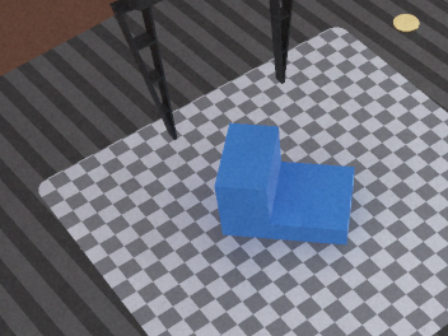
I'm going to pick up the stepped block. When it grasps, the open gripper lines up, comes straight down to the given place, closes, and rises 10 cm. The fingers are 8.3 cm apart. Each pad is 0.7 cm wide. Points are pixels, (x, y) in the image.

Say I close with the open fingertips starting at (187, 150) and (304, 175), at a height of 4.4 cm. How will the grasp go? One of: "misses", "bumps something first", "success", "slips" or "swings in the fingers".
success
